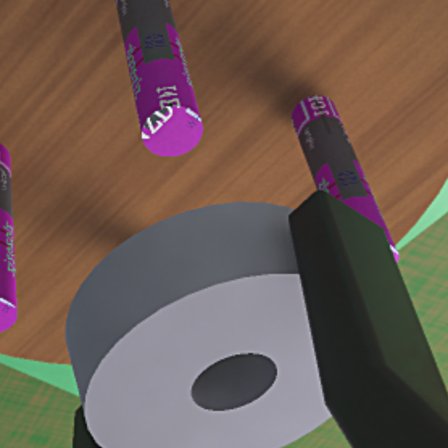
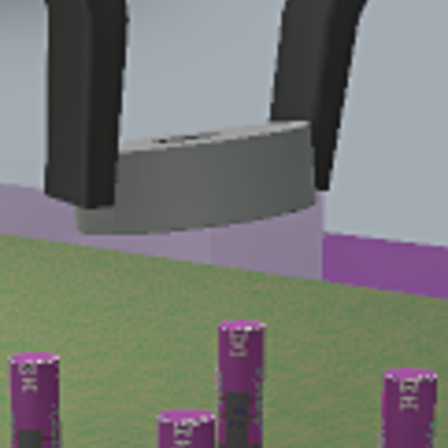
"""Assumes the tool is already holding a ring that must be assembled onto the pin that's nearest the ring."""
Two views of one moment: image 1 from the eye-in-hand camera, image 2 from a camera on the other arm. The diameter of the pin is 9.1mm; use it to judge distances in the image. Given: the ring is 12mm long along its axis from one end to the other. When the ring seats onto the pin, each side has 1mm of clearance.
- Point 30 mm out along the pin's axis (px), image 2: (188, 230)
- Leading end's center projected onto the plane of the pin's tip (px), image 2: (193, 407)
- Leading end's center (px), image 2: (195, 216)
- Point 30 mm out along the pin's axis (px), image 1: (205, 273)
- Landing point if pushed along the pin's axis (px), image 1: (172, 162)

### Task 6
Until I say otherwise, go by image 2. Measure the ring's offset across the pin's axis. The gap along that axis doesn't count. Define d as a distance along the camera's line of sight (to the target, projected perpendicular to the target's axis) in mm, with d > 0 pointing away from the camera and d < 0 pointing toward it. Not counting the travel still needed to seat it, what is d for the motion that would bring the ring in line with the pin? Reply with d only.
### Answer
-5.5

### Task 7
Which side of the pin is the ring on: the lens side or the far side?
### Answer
the far side
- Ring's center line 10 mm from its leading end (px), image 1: (228, 368)

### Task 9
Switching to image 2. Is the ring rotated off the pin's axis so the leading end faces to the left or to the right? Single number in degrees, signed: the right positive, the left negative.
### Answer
7
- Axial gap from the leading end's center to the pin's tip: 31.2 mm

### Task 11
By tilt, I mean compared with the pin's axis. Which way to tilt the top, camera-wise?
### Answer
Toward the camera.

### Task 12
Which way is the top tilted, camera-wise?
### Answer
Away from the camera.
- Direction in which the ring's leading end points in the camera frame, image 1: [-0.24, -0.73, 0.64]
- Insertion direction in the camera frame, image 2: [0.02, 0.96, 0.28]
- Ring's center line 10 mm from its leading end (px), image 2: (188, 153)
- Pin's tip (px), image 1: (172, 131)
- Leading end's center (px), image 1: (206, 310)
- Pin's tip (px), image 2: (186, 416)

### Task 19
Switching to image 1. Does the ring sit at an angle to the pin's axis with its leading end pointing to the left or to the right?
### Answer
Left

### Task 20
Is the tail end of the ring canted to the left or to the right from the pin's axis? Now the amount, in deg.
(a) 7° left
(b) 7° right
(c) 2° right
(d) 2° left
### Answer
b

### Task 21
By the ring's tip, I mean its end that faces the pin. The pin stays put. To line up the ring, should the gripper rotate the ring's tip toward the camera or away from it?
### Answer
Rotate the tip 3° away from the camera.

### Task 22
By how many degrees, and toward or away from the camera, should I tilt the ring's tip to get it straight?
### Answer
3 degrees, away from the camera.
